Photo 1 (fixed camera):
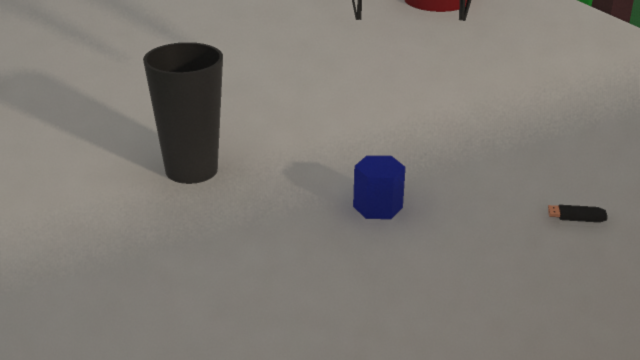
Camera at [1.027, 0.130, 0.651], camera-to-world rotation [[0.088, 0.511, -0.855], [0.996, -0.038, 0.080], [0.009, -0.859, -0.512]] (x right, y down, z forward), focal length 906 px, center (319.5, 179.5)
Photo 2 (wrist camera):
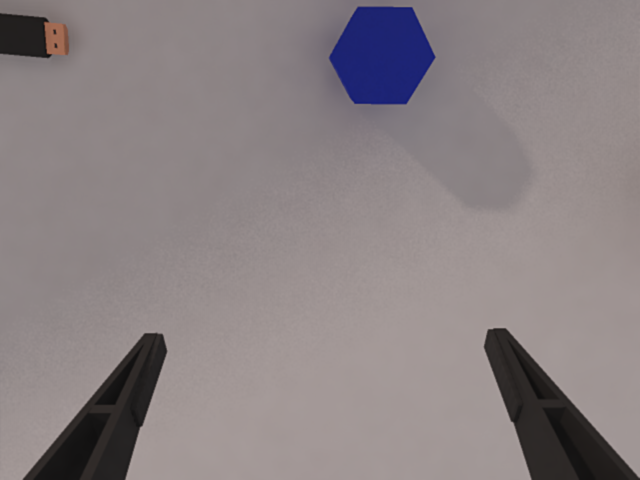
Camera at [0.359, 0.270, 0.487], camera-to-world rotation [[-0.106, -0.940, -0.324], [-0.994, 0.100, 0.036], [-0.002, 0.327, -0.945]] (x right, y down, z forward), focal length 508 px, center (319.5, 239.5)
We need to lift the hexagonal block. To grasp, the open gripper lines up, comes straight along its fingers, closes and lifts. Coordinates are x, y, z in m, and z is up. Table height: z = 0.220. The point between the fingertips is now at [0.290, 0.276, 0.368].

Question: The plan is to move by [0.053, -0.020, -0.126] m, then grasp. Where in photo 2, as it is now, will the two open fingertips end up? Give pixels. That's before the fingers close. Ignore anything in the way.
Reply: [262, 99] and [445, 96]

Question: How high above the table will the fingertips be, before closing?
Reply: 0.022 m

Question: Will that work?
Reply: No

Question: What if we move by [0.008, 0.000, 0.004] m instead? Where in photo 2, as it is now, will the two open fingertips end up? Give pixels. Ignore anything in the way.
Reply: [154, 324] and [490, 319]

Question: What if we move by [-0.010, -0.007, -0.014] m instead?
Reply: [209, 343] and [495, 339]

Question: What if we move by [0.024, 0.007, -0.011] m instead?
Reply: [133, 246] and [445, 241]

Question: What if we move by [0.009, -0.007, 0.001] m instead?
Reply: [184, 312] and [514, 307]

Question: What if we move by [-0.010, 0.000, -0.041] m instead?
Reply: [205, 307] and [449, 303]

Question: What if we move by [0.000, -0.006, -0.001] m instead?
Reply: [190, 337] and [507, 332]

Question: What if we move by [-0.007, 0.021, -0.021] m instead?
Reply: [123, 333] and [395, 329]

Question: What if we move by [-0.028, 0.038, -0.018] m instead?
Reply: [82, 400] and [346, 396]
